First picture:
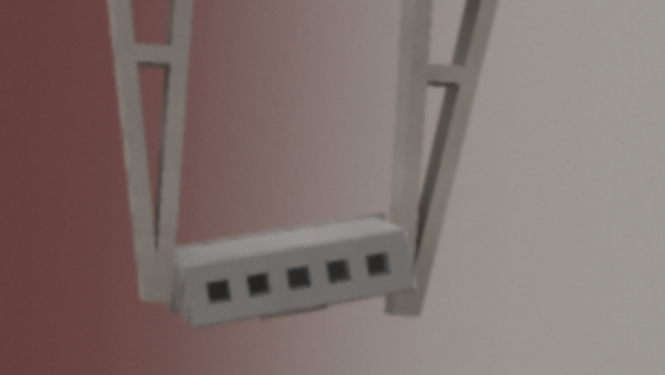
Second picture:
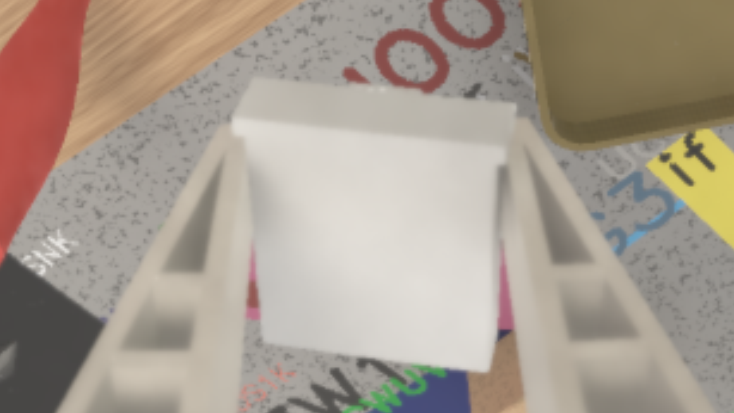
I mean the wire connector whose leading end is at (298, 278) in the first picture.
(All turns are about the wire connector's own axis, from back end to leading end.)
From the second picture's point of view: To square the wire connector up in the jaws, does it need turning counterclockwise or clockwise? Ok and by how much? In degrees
Counterclockwise, 13°

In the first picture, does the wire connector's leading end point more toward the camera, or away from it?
Toward

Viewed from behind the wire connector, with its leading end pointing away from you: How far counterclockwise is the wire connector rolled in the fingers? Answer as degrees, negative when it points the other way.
-13
